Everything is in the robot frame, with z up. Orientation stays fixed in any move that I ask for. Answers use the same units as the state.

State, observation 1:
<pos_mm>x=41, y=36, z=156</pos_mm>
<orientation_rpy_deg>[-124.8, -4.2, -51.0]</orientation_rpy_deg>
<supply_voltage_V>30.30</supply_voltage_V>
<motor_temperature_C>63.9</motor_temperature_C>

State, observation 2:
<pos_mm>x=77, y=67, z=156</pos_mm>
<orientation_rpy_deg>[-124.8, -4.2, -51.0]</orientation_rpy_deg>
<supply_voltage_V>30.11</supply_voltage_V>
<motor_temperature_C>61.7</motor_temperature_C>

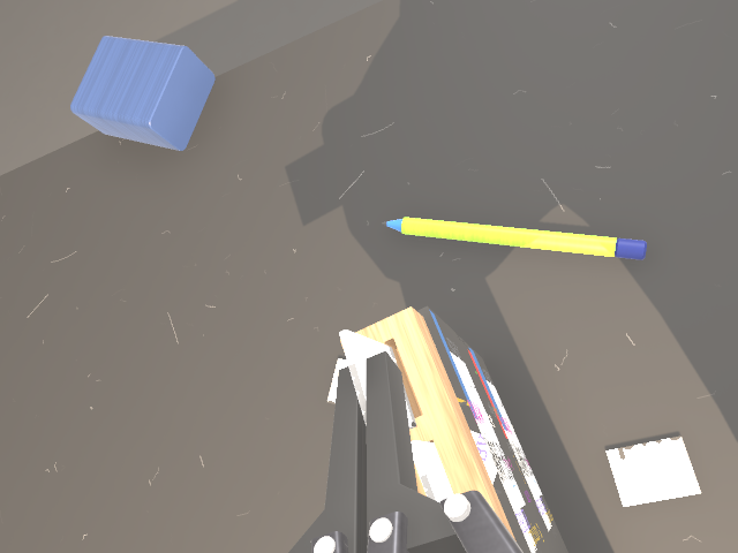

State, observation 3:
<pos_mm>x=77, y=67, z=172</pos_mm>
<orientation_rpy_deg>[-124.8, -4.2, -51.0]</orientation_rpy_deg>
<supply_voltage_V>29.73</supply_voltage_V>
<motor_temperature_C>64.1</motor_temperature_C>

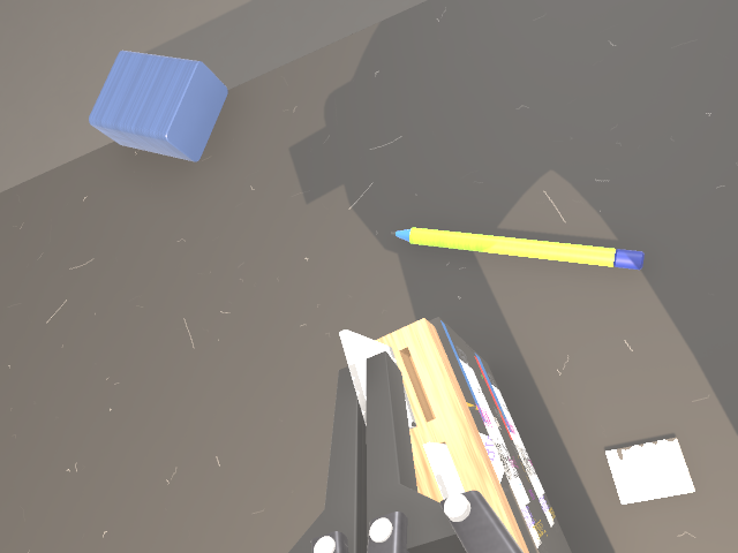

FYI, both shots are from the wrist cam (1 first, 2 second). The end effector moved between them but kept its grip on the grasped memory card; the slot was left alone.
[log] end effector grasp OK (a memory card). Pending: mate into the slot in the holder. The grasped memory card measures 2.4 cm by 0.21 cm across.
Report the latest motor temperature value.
64.1 C

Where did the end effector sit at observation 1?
x=41, y=36, z=156

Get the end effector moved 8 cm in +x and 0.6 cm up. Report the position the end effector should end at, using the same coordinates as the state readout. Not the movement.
x=157, y=67, z=178
